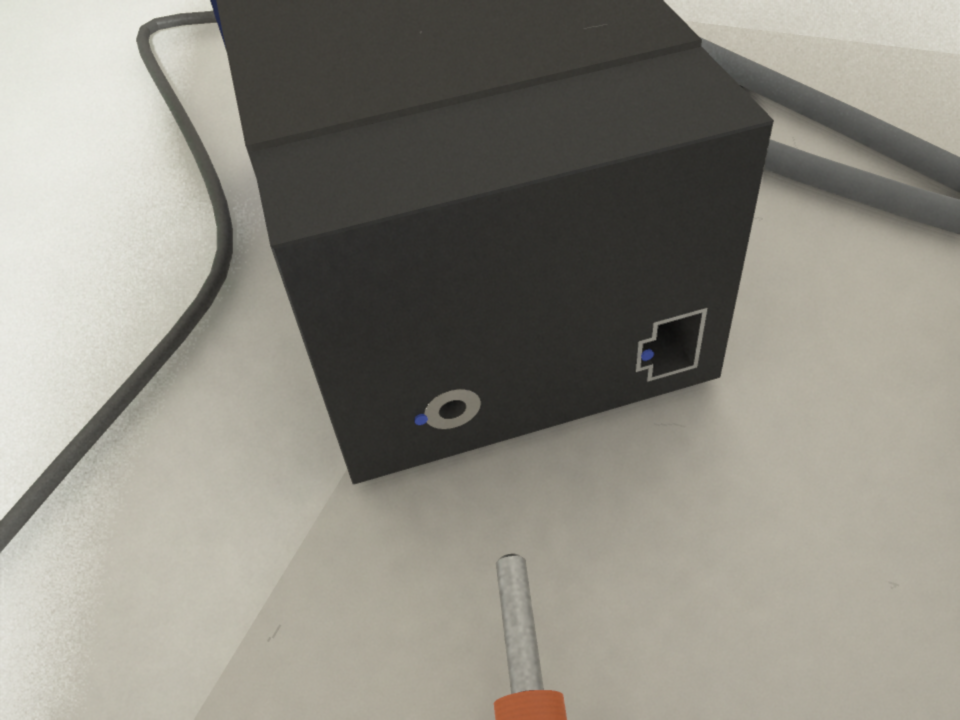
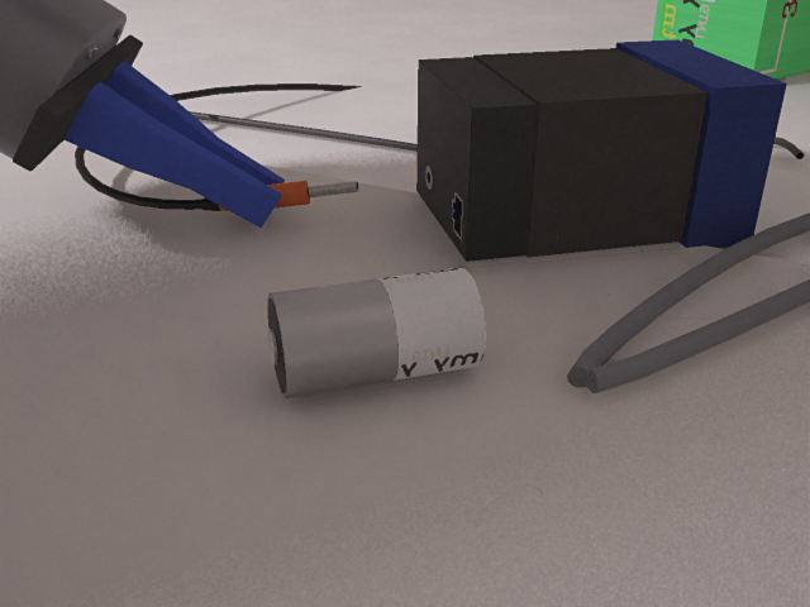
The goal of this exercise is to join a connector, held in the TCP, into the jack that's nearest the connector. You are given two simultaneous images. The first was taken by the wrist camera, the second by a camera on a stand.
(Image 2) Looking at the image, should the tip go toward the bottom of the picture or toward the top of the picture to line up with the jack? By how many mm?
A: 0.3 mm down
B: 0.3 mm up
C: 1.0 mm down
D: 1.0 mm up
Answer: D
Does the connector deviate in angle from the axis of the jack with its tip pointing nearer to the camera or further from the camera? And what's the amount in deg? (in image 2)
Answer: 13° nearer
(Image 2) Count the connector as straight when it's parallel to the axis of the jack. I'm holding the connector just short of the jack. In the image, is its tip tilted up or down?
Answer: Up
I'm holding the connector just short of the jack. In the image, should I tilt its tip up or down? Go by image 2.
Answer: Down
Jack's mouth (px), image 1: (452, 409)
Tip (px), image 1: (510, 557)
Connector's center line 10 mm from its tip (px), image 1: (519, 633)
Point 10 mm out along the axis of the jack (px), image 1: (471, 461)
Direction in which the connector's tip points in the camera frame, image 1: [-0.10, -0.81, 0.57]
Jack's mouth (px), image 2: (428, 177)
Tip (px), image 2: (358, 186)
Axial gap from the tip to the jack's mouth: 26.0 mm
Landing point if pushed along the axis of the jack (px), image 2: (429, 180)
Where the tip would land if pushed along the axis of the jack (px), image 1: (457, 411)
